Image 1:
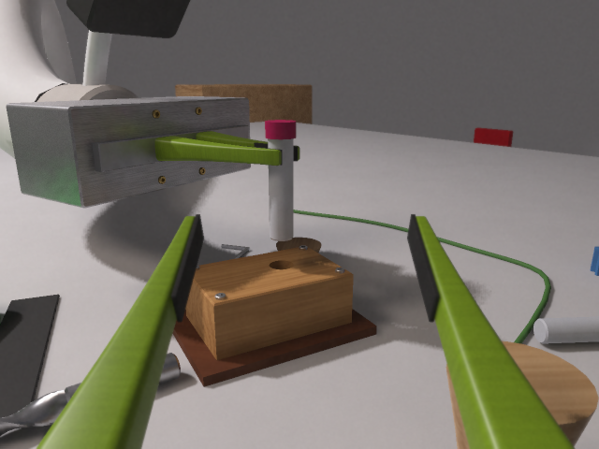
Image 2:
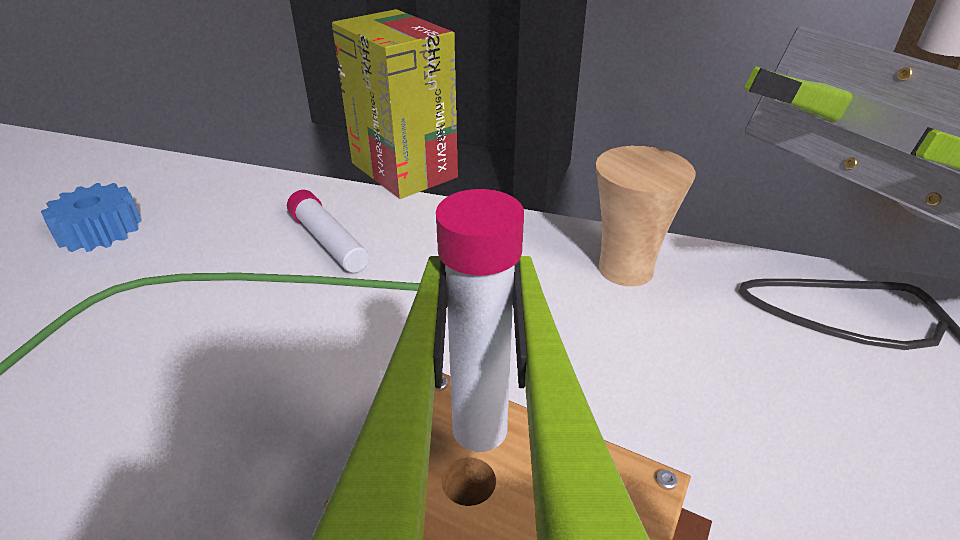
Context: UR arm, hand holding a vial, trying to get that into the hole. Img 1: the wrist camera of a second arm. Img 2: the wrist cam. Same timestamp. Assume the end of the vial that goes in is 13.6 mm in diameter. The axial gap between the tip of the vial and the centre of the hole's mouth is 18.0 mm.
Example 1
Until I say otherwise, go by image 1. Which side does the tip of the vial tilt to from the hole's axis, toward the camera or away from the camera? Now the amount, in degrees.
0.0°

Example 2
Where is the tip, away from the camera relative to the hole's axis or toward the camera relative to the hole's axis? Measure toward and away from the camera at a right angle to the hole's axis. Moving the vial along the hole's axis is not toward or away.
Toward

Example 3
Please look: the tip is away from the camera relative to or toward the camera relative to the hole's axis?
Toward

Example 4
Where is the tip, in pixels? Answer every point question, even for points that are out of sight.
[281, 237]

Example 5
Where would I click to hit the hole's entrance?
[281, 264]

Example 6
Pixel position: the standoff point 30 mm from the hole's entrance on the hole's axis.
[281, 215]

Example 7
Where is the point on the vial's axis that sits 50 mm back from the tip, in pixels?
[280, 148]

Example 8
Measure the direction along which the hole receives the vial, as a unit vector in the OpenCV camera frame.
[-0.01, 0.95, 0.30]

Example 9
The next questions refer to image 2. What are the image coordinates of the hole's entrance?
[468, 480]

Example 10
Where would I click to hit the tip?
[480, 431]

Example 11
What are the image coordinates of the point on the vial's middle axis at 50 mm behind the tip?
[480, 273]

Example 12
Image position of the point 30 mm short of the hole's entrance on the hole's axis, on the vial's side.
[467, 407]

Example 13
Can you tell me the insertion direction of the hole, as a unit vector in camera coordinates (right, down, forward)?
[0.00, 0.79, 0.61]

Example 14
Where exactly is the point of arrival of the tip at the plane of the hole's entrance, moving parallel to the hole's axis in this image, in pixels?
[480, 473]

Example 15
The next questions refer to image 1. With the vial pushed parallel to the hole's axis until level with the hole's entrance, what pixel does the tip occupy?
[281, 267]
